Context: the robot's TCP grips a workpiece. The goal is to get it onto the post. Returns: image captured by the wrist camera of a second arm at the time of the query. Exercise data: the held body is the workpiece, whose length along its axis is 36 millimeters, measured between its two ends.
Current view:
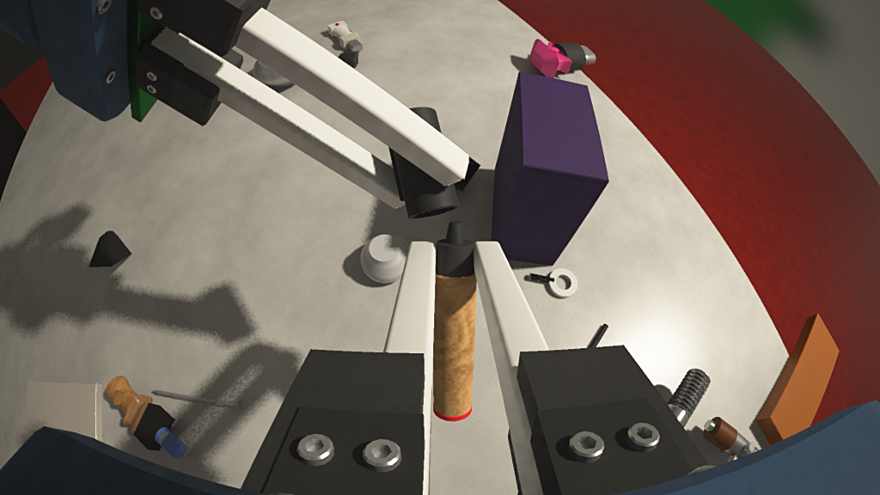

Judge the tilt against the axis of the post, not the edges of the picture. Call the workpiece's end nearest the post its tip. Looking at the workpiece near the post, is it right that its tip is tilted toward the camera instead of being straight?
Yes
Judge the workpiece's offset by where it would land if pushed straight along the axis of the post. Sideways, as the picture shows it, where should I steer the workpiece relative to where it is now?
Further right
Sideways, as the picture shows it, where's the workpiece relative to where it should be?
Too far left
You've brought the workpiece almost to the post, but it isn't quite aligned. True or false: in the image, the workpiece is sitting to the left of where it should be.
True
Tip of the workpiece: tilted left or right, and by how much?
Right by 13.2°
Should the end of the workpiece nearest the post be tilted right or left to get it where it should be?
left
